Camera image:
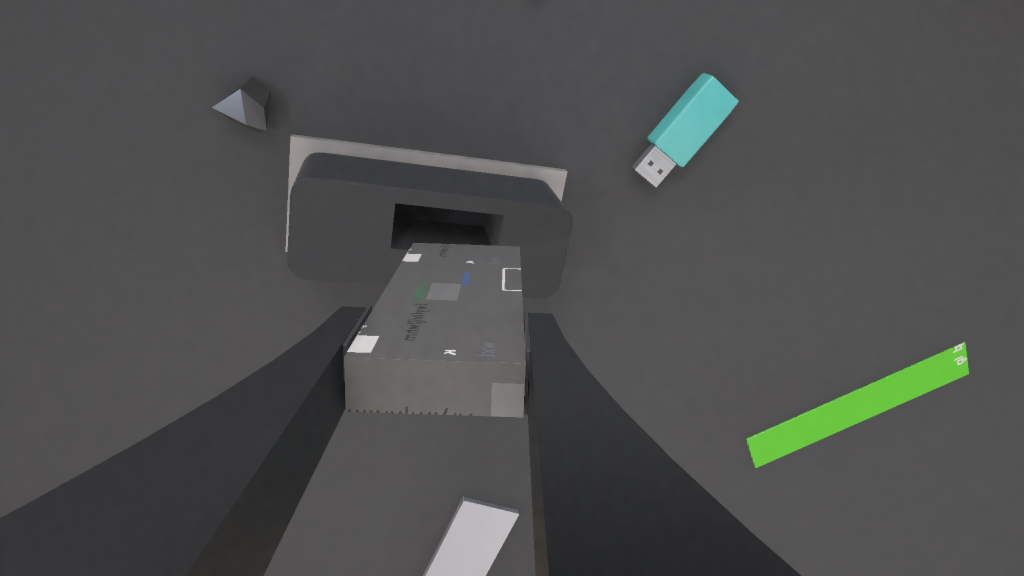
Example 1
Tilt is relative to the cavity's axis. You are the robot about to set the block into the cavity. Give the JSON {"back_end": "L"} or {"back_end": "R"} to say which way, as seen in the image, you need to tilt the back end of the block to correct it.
{"back_end": "R"}
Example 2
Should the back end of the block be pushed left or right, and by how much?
Right, 7°
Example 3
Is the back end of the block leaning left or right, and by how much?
Left, 7°
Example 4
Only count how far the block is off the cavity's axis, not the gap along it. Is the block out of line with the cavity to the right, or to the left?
right
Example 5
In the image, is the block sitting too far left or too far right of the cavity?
Right
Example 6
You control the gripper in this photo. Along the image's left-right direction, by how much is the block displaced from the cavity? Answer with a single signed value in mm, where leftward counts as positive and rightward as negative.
-3.3 mm
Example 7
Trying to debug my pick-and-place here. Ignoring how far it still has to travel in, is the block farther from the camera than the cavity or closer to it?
Closer
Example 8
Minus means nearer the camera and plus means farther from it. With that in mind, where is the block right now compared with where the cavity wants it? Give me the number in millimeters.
-3.0 mm
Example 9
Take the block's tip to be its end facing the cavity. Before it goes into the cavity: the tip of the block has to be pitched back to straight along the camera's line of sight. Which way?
Toward the lens
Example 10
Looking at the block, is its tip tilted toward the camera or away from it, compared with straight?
away
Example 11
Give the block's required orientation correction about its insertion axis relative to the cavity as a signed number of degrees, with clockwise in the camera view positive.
7°
